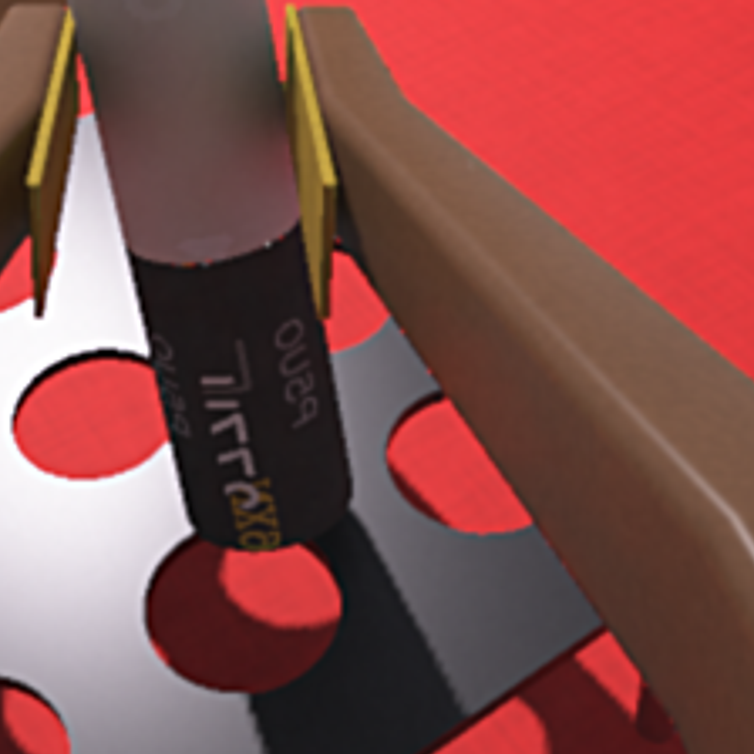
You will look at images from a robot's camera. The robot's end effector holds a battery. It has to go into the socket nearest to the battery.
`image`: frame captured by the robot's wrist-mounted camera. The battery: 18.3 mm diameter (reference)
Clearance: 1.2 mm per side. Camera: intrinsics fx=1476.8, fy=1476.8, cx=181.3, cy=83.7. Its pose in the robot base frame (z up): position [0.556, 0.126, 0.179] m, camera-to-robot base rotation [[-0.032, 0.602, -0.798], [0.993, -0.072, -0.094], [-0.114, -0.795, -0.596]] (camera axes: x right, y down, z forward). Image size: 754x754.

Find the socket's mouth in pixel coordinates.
[240, 601]
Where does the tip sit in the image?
[269, 498]
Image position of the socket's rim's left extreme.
[142, 615]
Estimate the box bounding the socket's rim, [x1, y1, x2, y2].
[143, 518, 340, 694]
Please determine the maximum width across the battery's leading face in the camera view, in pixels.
171 px
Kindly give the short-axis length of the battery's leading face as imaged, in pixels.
106 px
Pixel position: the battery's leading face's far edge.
[262, 448]
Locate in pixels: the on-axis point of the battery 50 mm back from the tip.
[181, 67]
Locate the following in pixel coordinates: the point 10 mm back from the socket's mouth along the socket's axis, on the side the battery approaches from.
[231, 543]
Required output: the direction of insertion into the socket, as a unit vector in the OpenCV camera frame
[0.11, 0.80, 0.60]
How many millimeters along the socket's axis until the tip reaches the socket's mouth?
4.6 mm
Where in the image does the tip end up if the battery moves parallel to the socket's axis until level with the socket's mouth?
[272, 524]
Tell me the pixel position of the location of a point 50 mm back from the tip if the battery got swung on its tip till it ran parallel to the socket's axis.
[224, 136]
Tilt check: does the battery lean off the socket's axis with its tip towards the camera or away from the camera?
towards
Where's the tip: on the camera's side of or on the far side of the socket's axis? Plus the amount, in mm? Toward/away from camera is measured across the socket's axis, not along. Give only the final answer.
far side, 8.9 mm
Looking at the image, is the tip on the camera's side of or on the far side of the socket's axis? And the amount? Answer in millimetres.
far side, 8.9 mm
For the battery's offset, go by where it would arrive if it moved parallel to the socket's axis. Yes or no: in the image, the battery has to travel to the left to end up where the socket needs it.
Yes
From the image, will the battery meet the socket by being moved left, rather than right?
Yes
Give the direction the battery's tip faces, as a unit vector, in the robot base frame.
[0.26, 0.09, -0.96]
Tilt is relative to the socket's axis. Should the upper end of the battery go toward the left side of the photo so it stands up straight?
No
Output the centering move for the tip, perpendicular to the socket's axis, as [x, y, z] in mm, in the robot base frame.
[9.4, -3.5, 0.0]
